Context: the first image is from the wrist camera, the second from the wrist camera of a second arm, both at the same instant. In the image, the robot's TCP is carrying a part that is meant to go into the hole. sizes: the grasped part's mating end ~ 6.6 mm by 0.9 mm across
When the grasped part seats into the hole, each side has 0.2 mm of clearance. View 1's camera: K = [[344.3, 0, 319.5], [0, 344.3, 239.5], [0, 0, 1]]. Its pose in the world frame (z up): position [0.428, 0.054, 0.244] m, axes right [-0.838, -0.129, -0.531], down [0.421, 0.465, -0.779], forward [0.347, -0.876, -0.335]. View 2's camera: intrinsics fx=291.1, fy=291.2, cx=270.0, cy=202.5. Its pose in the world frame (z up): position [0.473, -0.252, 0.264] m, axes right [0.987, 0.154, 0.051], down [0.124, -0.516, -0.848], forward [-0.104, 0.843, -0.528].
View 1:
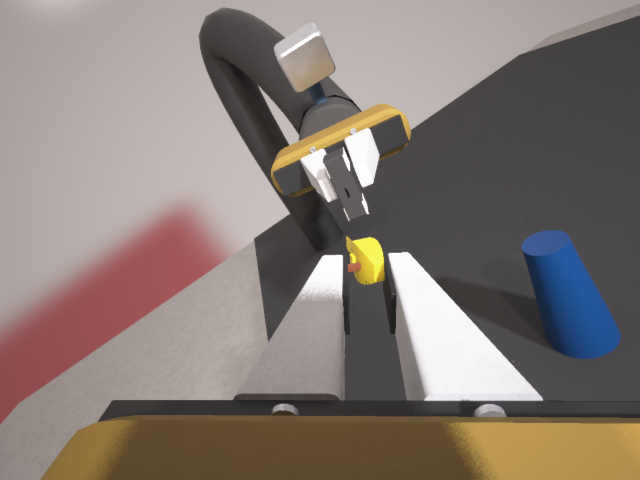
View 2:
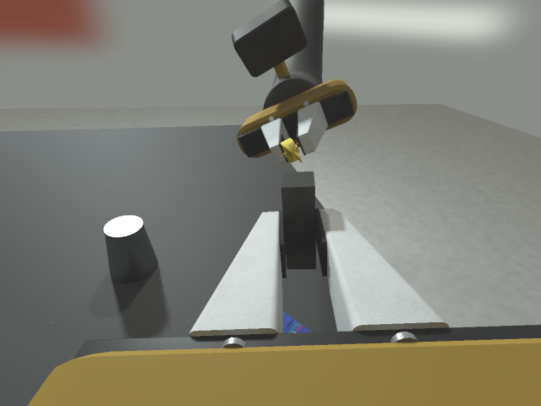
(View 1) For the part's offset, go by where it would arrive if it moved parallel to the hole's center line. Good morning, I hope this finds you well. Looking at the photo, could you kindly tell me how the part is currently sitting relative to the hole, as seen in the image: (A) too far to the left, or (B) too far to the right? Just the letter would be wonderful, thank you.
A
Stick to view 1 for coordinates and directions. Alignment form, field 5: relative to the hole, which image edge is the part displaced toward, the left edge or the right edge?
Left edge
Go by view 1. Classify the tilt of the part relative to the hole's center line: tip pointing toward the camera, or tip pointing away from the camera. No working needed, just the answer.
away
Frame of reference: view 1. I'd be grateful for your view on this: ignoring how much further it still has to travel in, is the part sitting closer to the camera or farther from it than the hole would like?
closer
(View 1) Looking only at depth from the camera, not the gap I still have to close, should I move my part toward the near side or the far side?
Toward the far side.
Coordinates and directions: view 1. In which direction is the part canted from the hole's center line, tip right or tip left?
left
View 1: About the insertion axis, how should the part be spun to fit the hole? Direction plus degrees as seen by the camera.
CCW 20°
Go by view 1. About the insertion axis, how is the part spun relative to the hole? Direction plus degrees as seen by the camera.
CW 20°
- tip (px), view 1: [347, 241]
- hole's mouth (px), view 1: [347, 192]
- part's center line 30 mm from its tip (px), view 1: [377, 270]
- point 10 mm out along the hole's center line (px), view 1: [347, 199]
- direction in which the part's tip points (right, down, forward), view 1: [-0.27, -0.33, 0.91]
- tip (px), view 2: [300, 159]
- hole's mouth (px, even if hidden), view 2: [300, 216]
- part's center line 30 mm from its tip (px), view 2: [286, 147]
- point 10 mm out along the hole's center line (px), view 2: [300, 205]
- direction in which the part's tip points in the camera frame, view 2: [0.26, 0.44, -0.86]
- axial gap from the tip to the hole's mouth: 65.5 mm
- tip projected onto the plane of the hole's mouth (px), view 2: [300, 208]
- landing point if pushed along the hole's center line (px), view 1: [345, 187]
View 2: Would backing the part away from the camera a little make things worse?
No
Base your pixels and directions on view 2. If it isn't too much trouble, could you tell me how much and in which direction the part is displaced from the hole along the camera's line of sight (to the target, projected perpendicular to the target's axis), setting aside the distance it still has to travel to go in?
3.9 mm toward the camera
